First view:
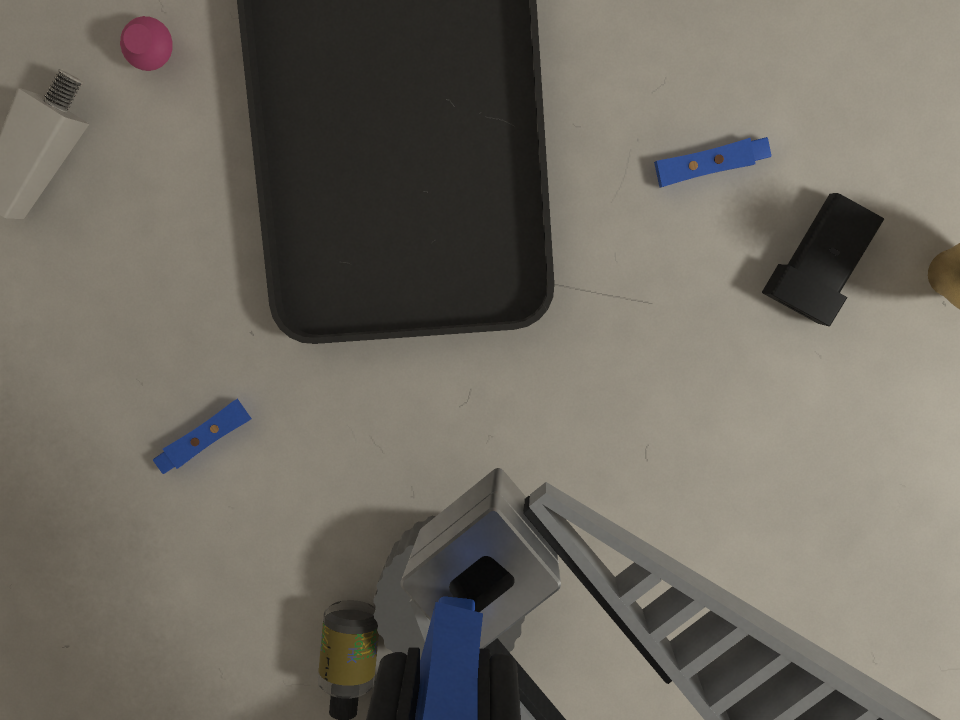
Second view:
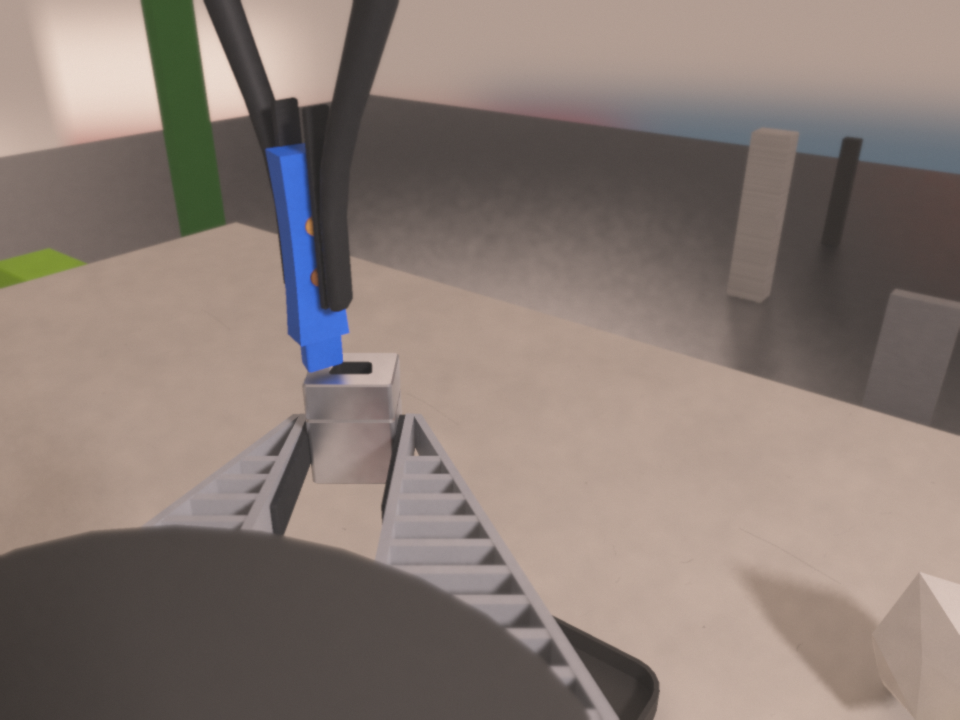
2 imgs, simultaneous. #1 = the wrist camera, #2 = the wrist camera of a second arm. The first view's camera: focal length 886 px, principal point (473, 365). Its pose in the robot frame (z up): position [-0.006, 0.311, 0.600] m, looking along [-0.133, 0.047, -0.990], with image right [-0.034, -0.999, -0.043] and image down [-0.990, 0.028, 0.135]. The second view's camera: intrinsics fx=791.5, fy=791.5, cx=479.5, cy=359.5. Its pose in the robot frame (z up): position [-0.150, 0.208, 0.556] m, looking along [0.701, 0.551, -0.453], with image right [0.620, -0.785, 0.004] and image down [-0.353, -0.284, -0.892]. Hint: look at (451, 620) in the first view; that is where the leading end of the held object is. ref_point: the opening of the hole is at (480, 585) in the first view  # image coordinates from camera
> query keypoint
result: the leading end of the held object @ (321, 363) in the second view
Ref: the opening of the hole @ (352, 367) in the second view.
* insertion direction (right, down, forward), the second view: [0.00, 0.90, 0.44]
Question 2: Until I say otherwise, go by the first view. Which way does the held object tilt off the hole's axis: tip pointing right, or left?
left
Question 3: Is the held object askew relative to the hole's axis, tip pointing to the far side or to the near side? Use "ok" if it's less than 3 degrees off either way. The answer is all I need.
ok
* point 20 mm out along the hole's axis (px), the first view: (471, 648)
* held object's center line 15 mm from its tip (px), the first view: (447, 674)
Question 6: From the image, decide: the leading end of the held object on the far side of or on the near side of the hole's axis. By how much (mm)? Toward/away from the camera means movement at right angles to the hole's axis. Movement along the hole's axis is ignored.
far side, 5 mm
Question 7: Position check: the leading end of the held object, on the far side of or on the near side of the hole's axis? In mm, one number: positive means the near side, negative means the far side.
-5
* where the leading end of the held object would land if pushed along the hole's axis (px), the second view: (322, 370)
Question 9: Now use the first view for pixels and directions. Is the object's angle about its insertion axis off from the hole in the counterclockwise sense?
Yes.
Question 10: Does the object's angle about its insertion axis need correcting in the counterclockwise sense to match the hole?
No.
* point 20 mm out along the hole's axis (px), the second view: (344, 275)
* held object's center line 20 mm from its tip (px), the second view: (312, 271)
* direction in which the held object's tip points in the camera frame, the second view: [-0.01, 0.87, 0.49]
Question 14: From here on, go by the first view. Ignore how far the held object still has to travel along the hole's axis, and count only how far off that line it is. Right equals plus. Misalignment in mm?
-3 mm
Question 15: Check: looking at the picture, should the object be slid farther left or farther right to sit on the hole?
Farther right
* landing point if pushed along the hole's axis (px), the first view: (452, 616)
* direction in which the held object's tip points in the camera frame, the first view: [0.01, -0.16, 0.99]
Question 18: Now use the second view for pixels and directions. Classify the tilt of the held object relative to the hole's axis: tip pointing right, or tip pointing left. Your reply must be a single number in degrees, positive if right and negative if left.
0
